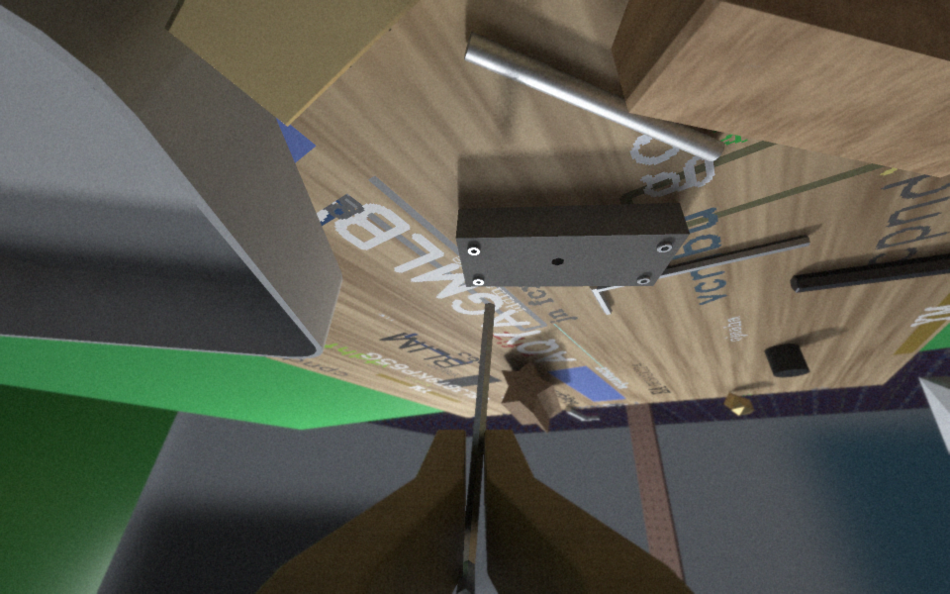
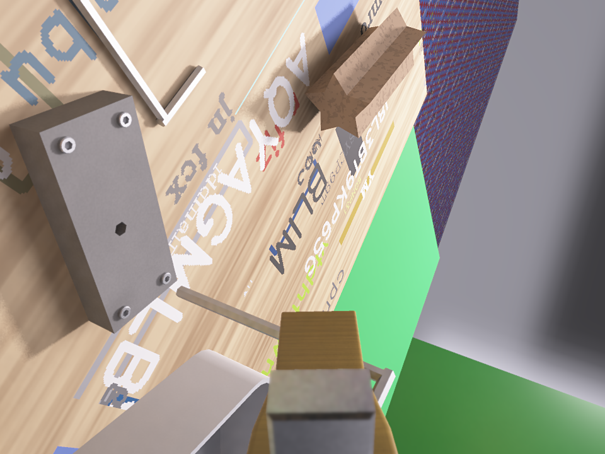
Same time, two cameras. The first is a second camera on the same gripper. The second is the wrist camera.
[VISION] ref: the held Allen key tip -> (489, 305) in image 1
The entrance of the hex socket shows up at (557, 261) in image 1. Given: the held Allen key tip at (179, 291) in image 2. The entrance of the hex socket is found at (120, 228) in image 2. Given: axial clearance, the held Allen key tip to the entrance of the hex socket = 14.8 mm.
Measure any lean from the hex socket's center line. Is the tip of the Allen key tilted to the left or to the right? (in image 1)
The tip is tilted to the right.
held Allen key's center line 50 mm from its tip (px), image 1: (476, 463)
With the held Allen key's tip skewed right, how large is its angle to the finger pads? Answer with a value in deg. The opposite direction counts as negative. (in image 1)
5.5
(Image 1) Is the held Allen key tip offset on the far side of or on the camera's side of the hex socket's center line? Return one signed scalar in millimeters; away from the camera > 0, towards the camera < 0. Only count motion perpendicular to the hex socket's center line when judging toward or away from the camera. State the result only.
3.3
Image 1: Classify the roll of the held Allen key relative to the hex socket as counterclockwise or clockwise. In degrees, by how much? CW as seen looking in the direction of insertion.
clockwise, 4.9°
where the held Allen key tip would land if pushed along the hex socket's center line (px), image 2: (147, 277)
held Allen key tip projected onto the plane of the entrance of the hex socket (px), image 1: (491, 269)
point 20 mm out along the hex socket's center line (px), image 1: (562, 312)
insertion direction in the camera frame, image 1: [0.05, -0.87, 0.49]
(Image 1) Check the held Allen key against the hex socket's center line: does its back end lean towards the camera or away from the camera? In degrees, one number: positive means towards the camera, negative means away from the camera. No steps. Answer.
-1.8
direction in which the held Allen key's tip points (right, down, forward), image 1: [0.10, -0.89, 0.45]
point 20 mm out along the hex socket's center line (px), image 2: (167, 246)
